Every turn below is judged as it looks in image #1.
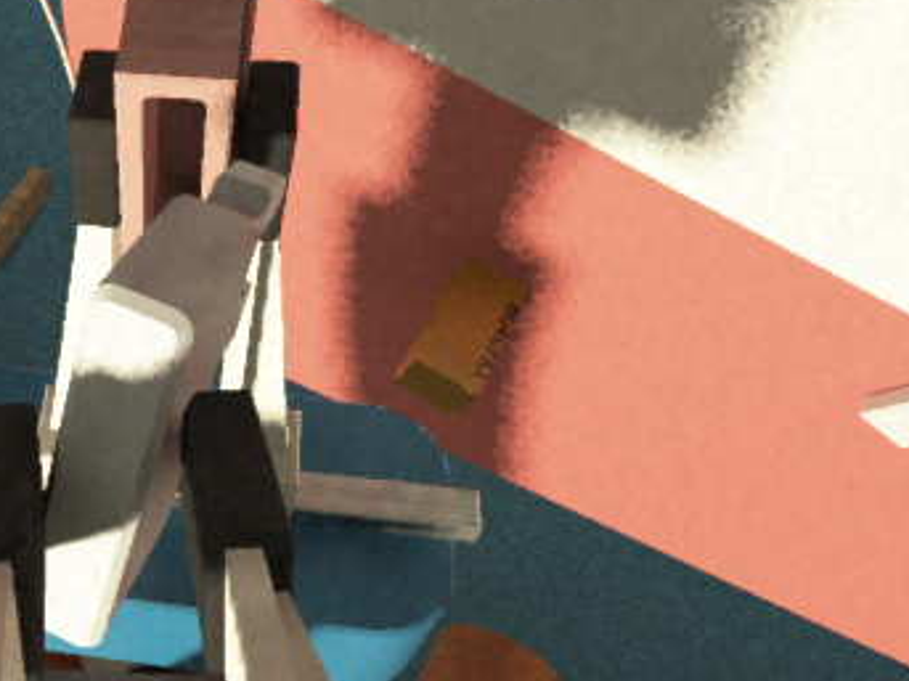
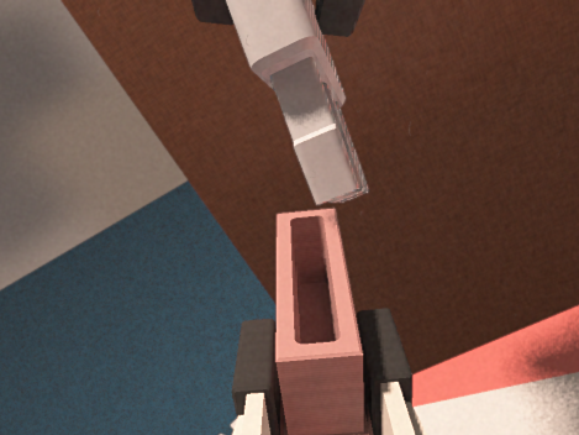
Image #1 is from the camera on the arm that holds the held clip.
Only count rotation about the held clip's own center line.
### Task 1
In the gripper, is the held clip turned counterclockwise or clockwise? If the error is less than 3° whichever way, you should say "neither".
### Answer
Clockwise

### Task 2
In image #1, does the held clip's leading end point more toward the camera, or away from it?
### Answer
Away

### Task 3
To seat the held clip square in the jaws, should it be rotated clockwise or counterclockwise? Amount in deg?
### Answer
Counterclockwise, 15°
